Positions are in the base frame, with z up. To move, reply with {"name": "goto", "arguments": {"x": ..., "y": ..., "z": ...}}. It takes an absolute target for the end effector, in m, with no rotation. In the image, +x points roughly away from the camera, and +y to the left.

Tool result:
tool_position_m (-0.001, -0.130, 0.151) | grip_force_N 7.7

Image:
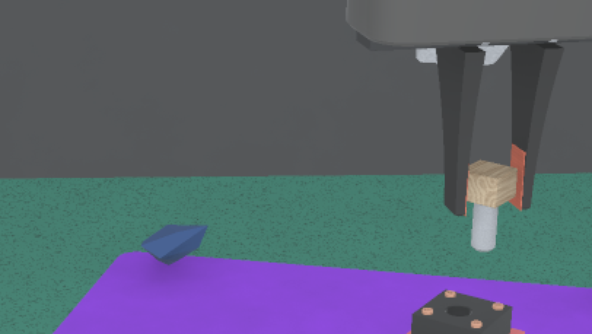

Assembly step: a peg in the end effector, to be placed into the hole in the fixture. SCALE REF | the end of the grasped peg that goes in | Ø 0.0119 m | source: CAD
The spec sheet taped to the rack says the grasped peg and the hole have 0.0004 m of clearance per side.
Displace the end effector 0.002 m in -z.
{"name": "goto", "arguments": {"x": -0.001, "y": -0.130, "z": 0.149}}
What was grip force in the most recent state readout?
7.7 N
